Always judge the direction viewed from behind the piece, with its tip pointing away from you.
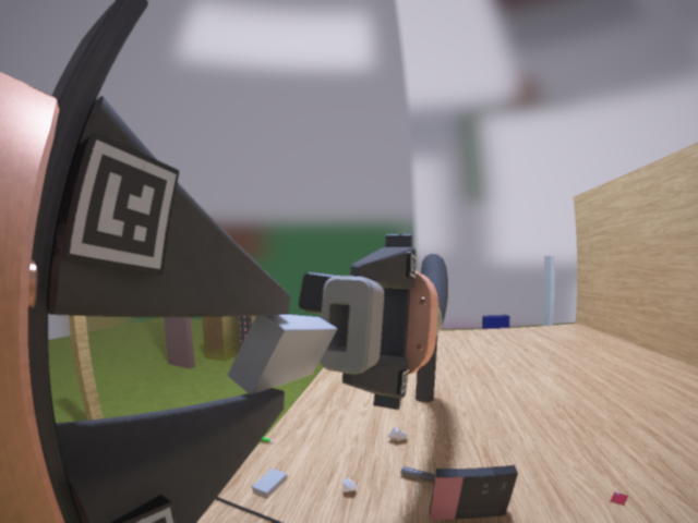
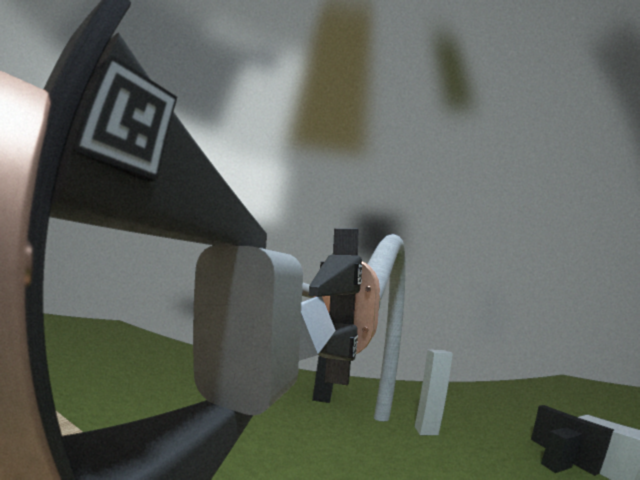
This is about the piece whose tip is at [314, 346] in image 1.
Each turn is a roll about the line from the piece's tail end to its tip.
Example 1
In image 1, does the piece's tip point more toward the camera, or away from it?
Away
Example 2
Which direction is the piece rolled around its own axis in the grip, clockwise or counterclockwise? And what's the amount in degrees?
Clockwise, 25°
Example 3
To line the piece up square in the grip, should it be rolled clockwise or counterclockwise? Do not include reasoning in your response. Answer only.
Counterclockwise
